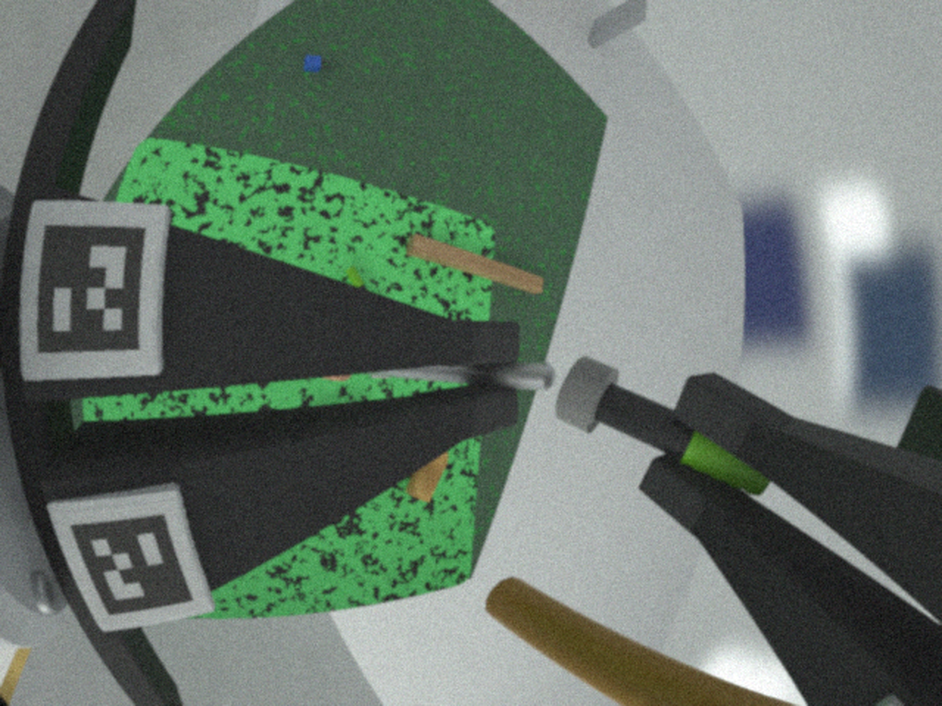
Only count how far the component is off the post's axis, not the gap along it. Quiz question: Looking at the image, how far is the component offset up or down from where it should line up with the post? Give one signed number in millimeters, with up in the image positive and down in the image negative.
-2.1 mm

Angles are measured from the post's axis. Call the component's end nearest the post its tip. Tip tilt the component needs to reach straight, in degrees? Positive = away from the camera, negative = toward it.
-8.6°

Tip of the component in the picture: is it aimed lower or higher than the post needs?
higher

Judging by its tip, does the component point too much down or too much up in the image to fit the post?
up

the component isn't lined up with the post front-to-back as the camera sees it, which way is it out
back, away from the camera

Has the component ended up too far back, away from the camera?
Yes
